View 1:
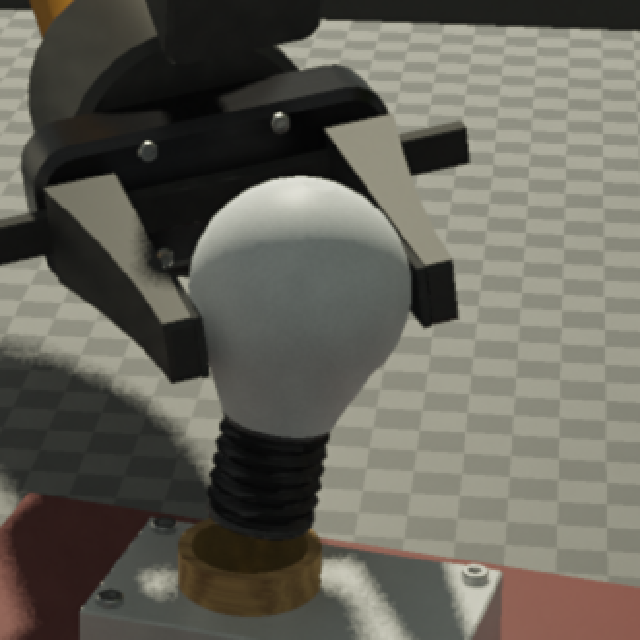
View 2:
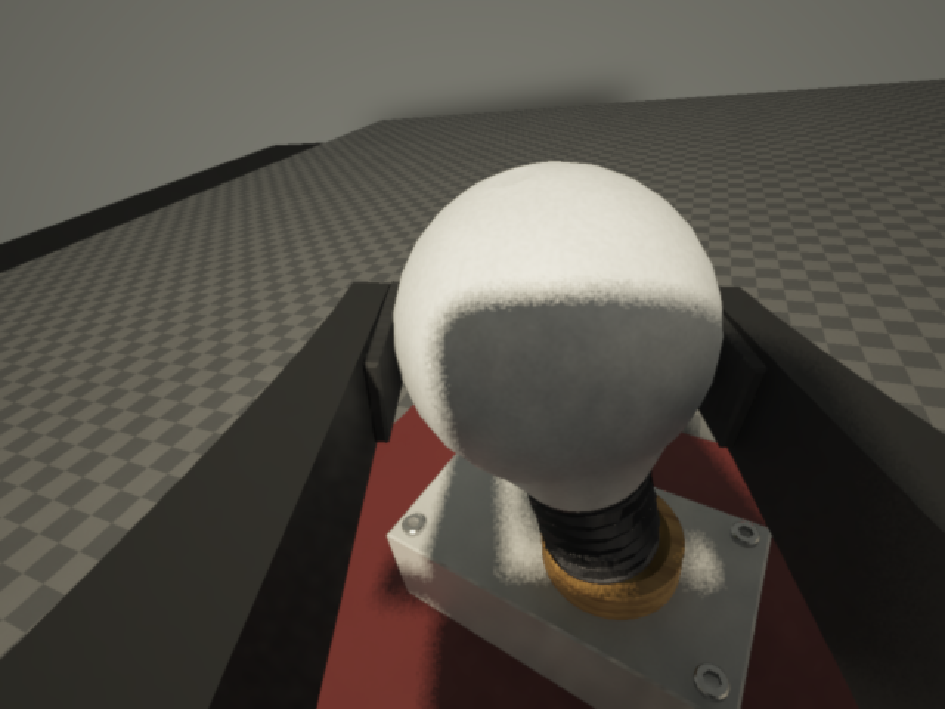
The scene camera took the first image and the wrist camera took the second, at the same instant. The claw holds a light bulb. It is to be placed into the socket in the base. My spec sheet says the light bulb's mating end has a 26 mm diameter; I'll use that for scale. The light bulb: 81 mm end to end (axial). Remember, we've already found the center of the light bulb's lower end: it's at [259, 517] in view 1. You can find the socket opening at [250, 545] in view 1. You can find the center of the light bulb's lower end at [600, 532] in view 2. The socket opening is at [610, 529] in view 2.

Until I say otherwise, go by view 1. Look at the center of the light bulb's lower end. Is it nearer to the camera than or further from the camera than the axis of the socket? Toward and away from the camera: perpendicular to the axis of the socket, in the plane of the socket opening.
Further

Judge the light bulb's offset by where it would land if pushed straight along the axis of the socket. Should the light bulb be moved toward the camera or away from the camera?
toward the camera

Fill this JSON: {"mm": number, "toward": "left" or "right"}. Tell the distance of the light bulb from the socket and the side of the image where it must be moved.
{"mm": 2.0, "toward": "left"}

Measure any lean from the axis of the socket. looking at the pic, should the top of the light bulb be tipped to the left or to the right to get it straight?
left

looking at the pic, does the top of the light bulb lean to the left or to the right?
right

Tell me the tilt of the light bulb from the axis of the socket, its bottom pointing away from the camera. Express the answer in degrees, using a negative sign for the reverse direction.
-3
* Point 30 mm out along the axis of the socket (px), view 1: [250, 426]
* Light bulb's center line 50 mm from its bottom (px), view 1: [295, 315]
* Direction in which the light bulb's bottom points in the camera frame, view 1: [-0.15, 0.95, 0.28]
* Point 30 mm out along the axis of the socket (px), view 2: [615, 438]
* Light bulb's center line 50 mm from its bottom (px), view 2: [557, 358]
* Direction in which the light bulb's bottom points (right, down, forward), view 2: [0.29, 0.79, 0.54]
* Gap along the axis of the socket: 4.8 mm
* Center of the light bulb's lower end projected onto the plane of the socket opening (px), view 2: [600, 545]
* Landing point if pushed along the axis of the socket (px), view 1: [258, 535]

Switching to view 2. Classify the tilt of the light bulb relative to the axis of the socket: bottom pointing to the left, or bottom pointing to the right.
Right

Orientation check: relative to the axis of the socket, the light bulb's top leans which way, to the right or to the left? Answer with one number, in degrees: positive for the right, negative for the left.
-9

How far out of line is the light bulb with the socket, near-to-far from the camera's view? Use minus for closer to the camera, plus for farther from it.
-4.5 mm

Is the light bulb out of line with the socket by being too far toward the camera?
Yes

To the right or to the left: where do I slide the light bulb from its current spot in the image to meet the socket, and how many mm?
To the right, 2.1 mm

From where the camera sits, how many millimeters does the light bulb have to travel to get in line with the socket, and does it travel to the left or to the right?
2.1 mm, to the right
